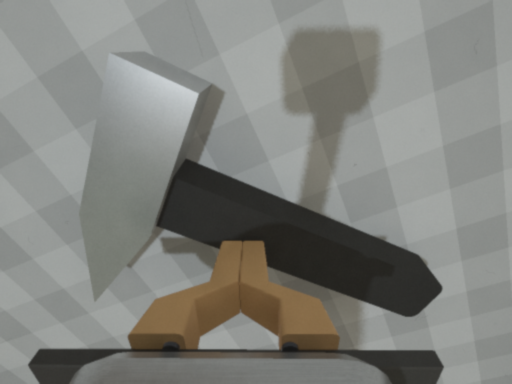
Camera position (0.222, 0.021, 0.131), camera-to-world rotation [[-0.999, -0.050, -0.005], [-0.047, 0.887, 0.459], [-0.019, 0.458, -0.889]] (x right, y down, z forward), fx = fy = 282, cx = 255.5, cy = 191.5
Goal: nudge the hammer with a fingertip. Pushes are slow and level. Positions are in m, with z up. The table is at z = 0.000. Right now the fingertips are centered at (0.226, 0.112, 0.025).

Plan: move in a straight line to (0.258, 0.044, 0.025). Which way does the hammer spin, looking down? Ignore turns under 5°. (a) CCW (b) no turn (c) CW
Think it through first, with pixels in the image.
The push goes from (243, 256) to (160, 109).
In the image, it goes mostly up.
The center of mass is at (153, 180). Projected to the push's height, it's at (145, 190).
The push's line passes right of the center of mass.
Pushing up, right of the center of mass, turns it counterclockwise.
Answer: a
